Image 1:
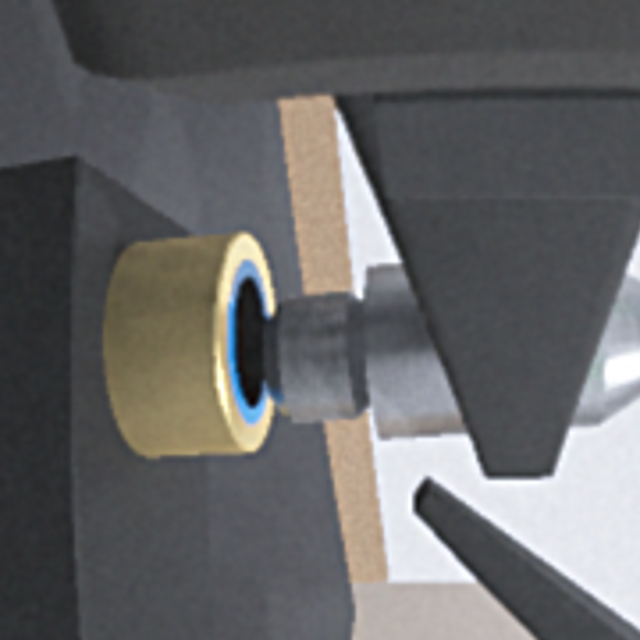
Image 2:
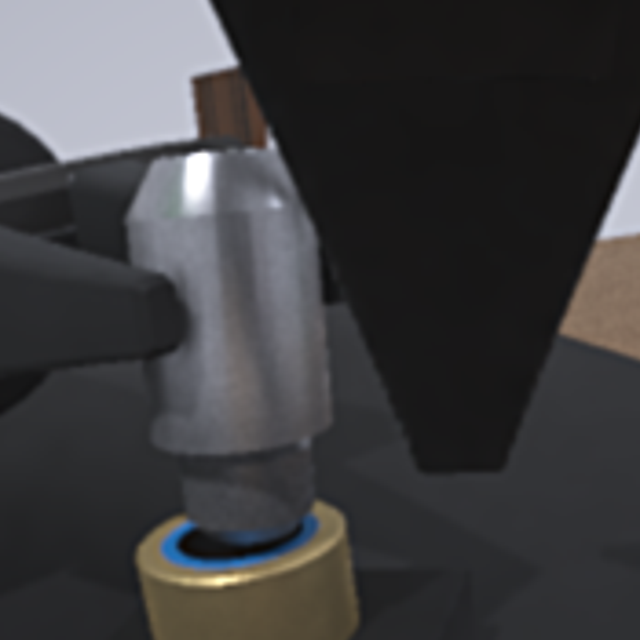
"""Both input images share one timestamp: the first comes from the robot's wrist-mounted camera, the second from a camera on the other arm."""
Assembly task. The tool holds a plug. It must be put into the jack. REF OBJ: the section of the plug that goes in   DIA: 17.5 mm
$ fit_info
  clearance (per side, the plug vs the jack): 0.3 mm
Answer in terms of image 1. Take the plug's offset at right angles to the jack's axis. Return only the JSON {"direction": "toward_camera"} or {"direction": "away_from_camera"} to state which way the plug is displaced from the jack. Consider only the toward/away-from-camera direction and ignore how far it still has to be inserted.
{"direction": "away_from_camera"}

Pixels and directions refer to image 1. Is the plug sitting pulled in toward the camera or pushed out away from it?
Pushed out away from the camera, 3.0 mm.

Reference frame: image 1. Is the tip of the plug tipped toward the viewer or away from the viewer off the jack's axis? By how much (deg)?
toward, 2.2 degrees

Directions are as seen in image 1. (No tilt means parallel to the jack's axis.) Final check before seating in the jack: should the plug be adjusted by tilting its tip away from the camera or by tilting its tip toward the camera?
It should be adjusted by tilting its tip 2.2° away from the camera.

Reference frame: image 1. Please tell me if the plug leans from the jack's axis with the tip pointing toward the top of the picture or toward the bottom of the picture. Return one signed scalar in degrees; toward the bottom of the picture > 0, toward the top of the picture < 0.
+2.8

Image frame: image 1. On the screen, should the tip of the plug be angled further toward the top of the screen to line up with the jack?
Yes

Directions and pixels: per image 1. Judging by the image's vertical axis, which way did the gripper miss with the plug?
Down

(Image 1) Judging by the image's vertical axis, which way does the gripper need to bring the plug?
Up

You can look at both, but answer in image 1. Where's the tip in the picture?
(273,361)

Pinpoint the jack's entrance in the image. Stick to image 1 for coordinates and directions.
(251,341)

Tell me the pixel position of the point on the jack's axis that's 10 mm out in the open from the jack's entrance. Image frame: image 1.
(324,338)

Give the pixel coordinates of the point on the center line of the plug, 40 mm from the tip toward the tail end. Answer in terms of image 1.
(568,340)

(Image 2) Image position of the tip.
(253,527)

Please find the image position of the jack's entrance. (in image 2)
(239,534)

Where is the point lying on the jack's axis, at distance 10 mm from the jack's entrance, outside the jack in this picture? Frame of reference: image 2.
(228,467)

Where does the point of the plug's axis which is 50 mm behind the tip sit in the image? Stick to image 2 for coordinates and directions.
(216,155)

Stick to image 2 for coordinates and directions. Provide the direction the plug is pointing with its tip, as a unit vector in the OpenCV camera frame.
[0.05, 0.93, 0.37]

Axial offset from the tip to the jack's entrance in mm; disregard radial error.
2.2 mm

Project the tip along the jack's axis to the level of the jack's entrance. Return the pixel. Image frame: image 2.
(255,542)

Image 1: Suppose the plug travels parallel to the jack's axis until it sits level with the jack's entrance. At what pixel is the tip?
(257,362)

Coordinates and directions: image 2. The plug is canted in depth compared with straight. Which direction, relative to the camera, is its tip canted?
Toward the camera
